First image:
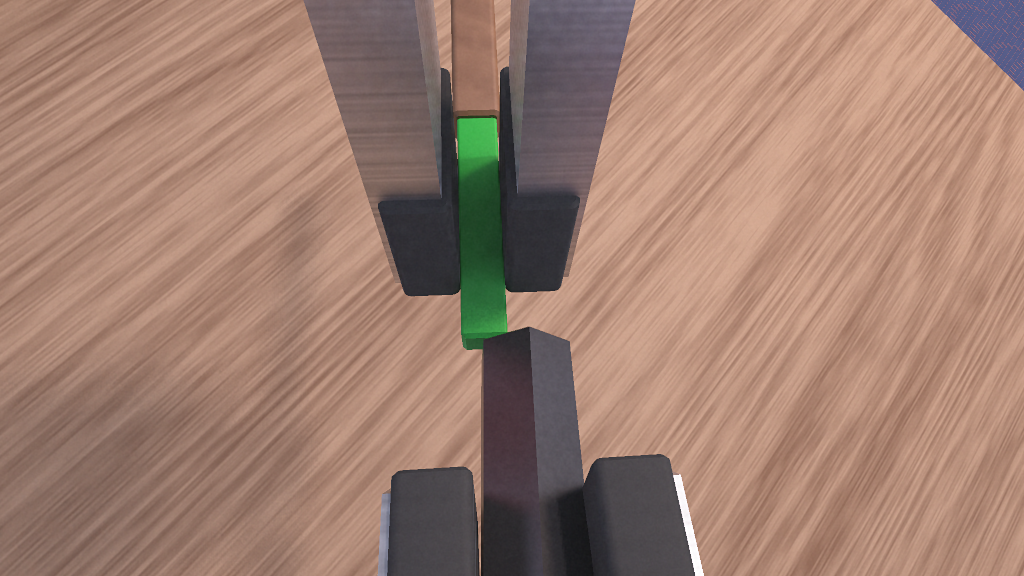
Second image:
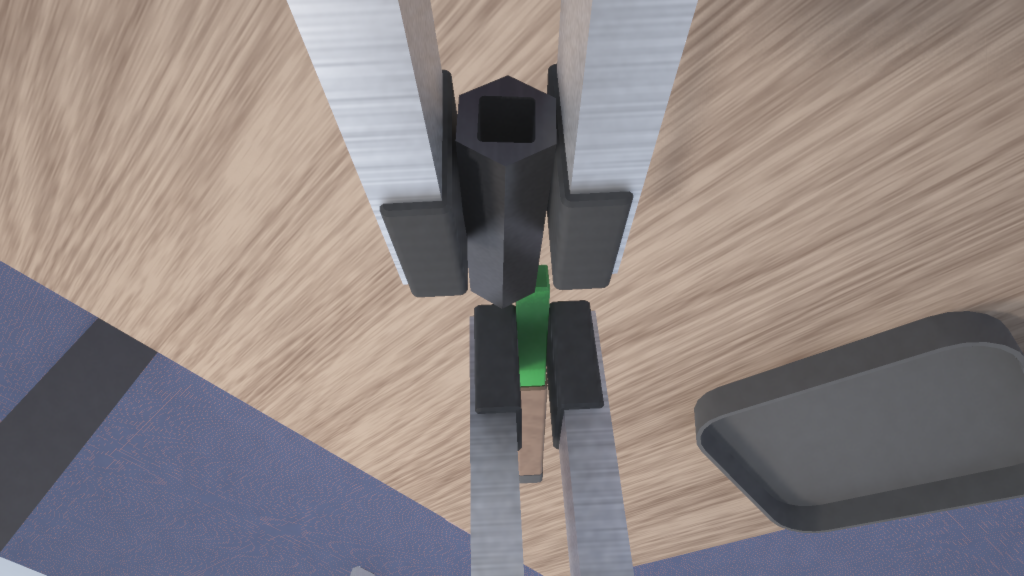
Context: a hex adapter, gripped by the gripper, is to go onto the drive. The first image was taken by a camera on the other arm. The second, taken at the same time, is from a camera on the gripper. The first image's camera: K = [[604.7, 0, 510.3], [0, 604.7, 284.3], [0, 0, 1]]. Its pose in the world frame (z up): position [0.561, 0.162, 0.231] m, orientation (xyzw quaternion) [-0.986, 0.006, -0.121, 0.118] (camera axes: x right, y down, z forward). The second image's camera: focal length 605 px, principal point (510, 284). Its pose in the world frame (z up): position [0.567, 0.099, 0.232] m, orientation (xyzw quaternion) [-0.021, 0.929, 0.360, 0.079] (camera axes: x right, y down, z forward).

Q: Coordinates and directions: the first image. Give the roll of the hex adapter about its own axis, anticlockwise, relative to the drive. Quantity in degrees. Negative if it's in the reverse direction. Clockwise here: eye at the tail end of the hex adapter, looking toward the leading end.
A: -3.6
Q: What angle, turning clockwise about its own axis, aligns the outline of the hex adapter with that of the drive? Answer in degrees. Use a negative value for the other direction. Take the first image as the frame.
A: -3.6
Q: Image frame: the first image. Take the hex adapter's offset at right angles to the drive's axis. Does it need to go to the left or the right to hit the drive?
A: left
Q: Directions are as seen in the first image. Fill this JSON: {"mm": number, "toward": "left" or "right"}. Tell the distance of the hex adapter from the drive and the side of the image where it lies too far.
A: {"mm": 5.4, "toward": "right"}
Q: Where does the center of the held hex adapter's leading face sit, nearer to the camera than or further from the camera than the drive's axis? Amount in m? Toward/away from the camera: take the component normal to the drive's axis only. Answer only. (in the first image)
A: 0.0006 m nearer
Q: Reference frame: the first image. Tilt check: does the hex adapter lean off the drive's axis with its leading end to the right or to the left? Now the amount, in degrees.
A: 1.2° right
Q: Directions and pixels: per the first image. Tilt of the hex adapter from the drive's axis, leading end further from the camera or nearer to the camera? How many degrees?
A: 14.0° further
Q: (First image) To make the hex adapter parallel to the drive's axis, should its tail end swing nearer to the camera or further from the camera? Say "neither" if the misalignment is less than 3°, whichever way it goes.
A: Further
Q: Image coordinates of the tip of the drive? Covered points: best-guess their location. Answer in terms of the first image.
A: (484, 343)
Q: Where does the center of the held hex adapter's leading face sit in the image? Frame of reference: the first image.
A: (524, 351)
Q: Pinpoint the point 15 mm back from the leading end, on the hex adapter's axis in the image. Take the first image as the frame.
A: (529, 456)
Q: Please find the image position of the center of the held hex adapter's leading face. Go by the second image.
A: (503, 275)
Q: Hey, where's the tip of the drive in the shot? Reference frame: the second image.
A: (532, 276)
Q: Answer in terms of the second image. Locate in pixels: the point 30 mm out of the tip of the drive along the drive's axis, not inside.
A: (534, 148)
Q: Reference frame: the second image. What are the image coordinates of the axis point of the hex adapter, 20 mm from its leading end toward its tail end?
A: (504, 220)
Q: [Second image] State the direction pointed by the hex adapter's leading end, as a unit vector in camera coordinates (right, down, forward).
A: [-0.02, 0.41, 0.91]
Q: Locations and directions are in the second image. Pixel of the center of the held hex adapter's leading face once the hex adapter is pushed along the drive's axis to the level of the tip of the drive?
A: (503, 281)
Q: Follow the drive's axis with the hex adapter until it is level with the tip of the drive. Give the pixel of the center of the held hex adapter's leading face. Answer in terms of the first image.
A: (523, 340)
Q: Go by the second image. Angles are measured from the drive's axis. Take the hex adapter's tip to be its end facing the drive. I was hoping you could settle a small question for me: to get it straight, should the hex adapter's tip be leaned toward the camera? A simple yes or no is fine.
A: Yes
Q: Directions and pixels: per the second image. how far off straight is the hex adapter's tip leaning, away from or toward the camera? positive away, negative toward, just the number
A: +13.9°
